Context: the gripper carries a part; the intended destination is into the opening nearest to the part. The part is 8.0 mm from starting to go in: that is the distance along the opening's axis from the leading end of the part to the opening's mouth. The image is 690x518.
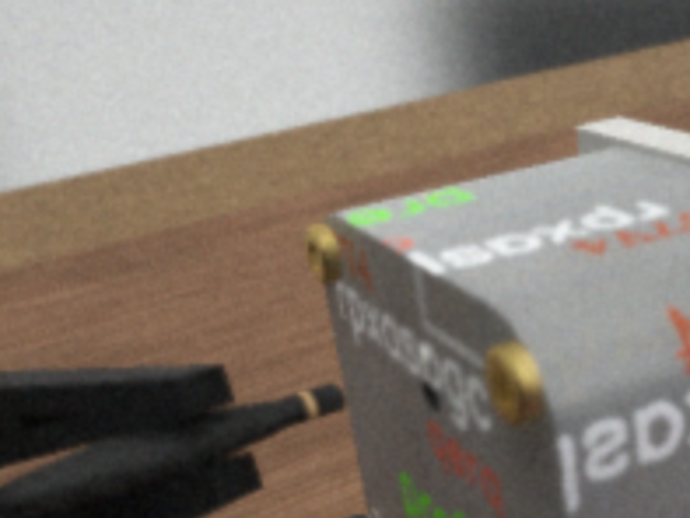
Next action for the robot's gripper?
Tilt the part's back end 2 deg away from the camera, pivoting on its leading end. Twist it 9 deg clockwise, as seen from its back end. Move the part 3 mm down in the image and 5 mm towards the camera. Then guide it straight in.
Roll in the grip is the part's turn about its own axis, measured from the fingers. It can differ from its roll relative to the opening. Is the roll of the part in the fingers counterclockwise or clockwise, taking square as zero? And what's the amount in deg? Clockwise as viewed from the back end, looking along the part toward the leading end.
Can't tell exactly from this view: probably between 22 deg clockwise and 21 deg counterclockwise. A closer look or another angle would help.
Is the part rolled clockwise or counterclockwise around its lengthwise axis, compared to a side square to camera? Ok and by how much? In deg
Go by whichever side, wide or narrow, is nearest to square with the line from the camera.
Can't tell exactly from this view: probably between 26 deg clockwise and 16 deg counterclockwise. A closer look or another angle would help.
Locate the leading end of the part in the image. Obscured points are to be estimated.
(338, 396)
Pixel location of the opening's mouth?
(431, 396)
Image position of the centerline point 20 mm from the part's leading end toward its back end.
(148, 455)
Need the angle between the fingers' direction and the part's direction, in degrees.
50
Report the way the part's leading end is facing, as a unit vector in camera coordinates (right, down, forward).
[0.85, -0.31, 0.42]
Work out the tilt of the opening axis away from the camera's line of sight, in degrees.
71
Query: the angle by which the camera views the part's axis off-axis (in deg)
73
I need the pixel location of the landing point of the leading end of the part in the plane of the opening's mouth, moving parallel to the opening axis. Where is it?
(408, 375)
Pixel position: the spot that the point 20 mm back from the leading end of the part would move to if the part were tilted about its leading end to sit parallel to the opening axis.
(146, 453)
